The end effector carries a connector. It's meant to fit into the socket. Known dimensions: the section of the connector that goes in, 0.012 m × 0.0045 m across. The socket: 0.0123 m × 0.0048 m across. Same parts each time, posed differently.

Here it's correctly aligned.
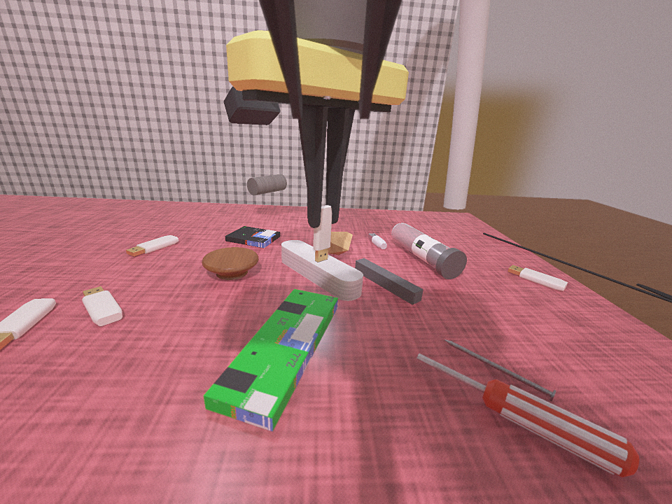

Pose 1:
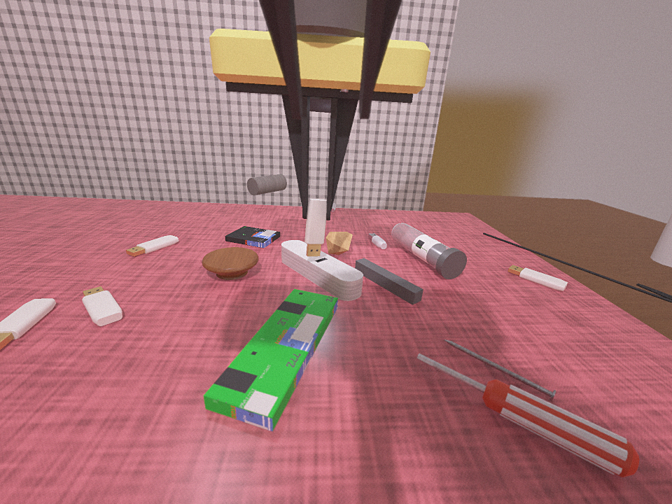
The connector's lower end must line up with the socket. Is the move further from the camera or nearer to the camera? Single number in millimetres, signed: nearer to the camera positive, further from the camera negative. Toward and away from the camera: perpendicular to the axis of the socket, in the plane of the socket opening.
-6

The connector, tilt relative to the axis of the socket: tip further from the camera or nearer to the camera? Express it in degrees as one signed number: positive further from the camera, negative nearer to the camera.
-6.7

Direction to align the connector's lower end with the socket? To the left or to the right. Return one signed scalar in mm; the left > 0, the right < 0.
-8
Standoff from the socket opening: 7 mm

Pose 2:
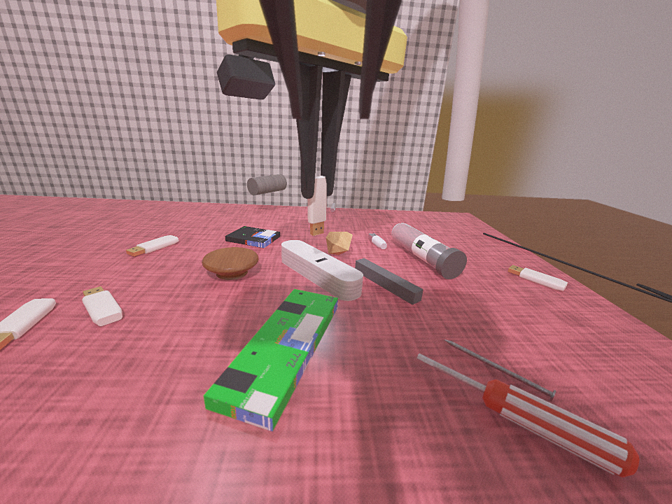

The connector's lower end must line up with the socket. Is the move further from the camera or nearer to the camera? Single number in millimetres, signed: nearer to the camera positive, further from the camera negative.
2

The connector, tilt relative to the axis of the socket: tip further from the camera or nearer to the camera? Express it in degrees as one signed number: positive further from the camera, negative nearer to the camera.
1.5

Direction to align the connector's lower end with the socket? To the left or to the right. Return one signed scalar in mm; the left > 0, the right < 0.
-5
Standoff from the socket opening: 25 mm

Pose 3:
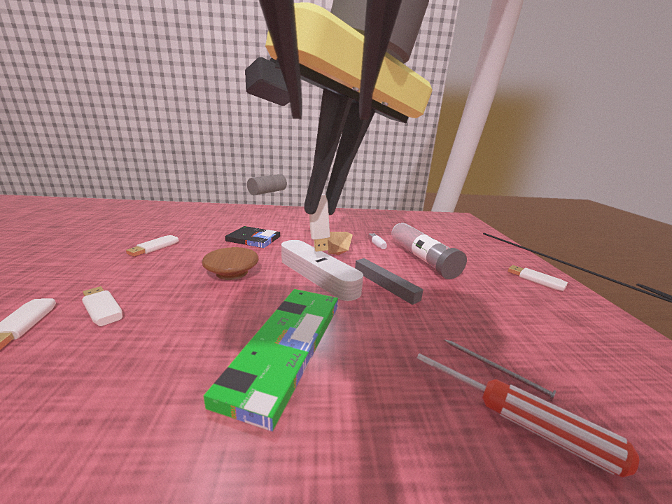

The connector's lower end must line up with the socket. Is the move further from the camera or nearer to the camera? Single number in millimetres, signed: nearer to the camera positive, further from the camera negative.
1

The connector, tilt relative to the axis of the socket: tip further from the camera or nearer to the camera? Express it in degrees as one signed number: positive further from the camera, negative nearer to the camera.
-5.5

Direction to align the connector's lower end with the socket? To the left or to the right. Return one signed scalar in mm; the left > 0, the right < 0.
0
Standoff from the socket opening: 9 mm

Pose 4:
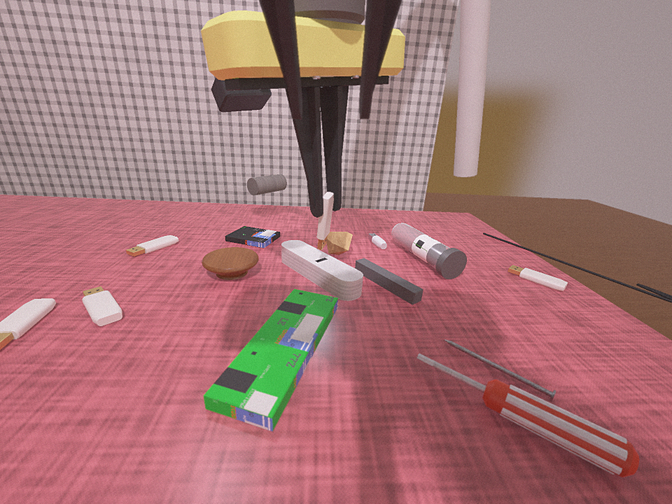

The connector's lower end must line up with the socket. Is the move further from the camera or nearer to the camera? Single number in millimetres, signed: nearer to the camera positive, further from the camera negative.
0

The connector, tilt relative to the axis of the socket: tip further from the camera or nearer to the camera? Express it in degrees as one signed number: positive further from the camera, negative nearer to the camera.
11.2

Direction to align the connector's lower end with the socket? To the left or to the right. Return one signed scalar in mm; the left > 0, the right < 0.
0
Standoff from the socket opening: 14 mm

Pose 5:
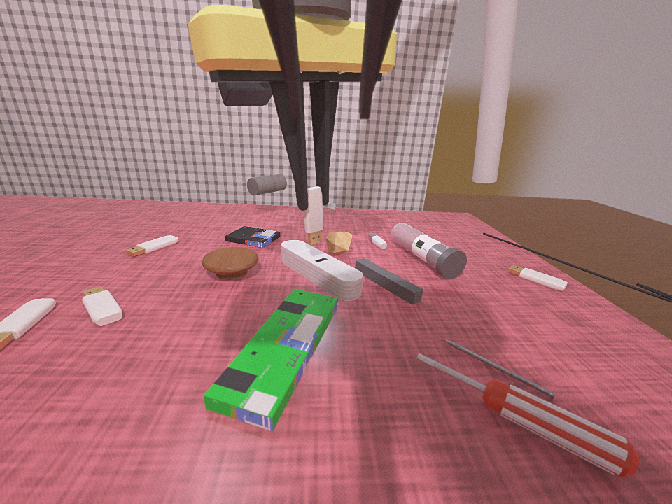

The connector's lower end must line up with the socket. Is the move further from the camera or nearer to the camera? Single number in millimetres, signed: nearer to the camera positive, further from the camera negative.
2

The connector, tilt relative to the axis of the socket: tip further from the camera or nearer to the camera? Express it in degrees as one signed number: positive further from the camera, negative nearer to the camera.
3.9

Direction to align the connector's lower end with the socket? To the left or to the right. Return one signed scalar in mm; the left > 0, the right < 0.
-6
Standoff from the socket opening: 16 mm

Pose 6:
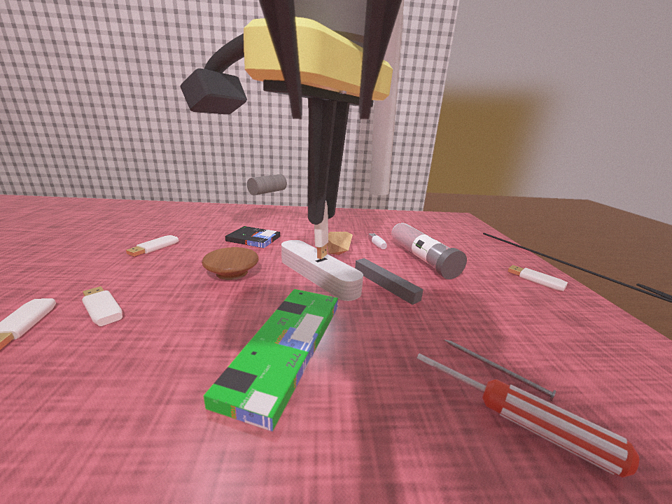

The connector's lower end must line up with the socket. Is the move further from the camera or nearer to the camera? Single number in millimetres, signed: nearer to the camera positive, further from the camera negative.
-2

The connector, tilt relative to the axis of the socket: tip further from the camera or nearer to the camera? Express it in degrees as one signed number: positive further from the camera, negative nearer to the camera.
-1.6

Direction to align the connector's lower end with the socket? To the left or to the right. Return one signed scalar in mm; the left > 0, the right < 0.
1
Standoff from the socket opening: 5 mm

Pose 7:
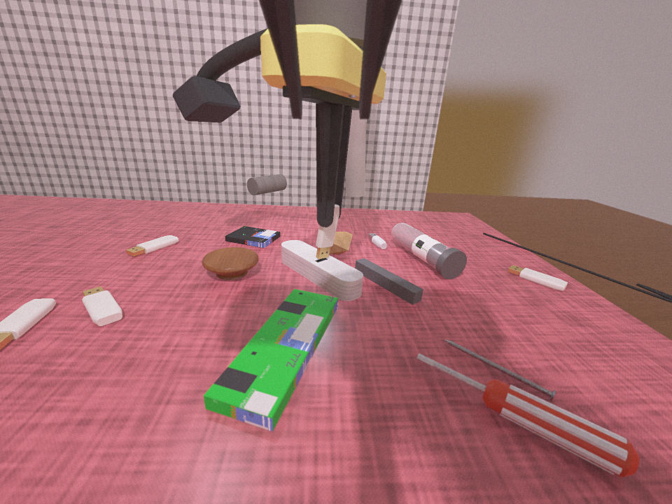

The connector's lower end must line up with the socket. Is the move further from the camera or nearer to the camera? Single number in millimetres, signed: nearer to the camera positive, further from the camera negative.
1

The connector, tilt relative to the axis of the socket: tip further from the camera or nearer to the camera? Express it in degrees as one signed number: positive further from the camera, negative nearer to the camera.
2.0

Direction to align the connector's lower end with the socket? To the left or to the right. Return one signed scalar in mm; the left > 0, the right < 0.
1
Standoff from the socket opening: 2 mm
